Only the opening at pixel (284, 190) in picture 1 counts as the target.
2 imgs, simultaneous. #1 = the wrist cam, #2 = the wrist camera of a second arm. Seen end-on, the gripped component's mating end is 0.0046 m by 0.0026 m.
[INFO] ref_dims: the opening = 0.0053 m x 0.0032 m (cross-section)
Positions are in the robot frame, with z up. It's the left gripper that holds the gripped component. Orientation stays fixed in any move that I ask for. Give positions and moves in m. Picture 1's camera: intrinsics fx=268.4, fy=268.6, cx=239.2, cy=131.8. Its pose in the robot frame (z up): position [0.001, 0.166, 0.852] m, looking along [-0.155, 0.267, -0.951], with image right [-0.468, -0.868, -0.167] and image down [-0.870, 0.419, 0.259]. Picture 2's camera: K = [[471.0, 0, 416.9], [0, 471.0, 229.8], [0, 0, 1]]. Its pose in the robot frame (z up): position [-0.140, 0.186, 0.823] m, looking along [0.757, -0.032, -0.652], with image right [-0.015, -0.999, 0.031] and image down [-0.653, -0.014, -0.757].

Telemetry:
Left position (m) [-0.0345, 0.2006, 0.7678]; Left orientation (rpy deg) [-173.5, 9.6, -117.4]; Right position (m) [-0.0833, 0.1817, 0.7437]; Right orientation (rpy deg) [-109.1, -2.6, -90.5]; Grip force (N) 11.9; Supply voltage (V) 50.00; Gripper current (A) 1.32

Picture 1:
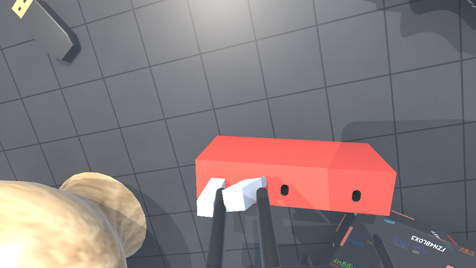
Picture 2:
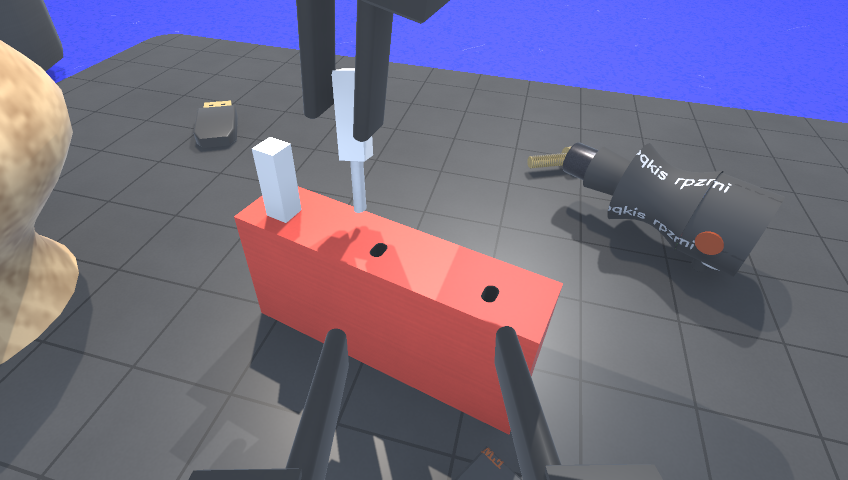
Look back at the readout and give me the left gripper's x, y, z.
[-0.0345, 0.2006, 0.7678]

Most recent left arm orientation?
[-173.5, 9.6, -117.4]

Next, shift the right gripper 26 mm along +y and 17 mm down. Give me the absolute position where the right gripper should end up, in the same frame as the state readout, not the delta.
[-0.0833, 0.2077, 0.7267]

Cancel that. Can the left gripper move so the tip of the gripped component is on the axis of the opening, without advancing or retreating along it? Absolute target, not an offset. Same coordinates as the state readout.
[-0.0443, 0.1954, 0.7678]
